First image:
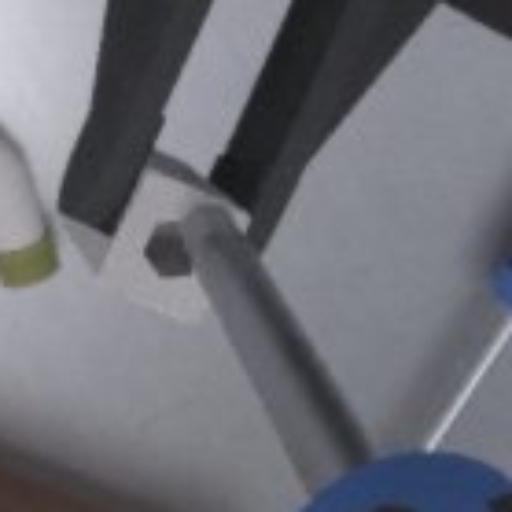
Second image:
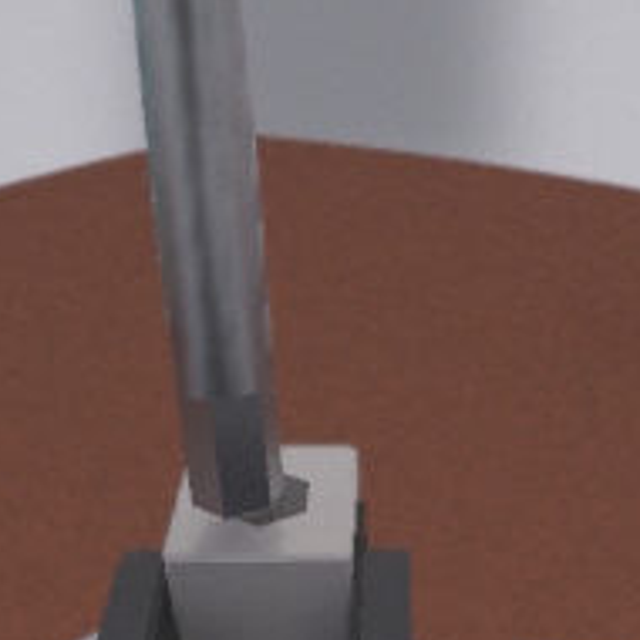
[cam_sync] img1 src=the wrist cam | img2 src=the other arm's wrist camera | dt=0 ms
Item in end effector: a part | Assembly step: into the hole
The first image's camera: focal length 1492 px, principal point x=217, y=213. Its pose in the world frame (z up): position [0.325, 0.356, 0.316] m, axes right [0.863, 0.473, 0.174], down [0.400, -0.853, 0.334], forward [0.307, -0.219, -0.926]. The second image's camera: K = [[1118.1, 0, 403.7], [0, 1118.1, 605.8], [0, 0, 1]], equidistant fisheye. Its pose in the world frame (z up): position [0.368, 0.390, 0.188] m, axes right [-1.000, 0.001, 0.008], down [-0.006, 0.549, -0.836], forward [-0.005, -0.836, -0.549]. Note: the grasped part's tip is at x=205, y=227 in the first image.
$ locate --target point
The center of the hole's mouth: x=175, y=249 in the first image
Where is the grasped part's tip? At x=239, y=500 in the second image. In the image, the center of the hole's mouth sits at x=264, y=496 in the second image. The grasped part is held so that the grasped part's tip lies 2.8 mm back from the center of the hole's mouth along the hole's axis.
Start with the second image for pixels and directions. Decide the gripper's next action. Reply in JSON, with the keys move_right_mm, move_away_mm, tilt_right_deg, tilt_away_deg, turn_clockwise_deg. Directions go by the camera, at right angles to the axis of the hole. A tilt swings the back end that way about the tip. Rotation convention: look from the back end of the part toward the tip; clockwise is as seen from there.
{"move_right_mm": 2.0, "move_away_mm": 4.0, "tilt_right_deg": 1, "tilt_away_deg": -8, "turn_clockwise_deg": -10}
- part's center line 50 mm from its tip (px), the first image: x=316, y=424
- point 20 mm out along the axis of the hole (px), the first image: x=214, y=291
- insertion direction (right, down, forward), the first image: [-0.25, -0.21, 0.95]
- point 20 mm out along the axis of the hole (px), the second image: x=245, y=272
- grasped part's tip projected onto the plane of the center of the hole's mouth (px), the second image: x=242, y=529
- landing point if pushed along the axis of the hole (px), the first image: x=200, y=222

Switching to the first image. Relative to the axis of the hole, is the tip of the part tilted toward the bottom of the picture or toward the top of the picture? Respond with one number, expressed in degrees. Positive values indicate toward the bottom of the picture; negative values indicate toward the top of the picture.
-8

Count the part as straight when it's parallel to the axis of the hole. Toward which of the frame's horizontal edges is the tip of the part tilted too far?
Toward the top edge
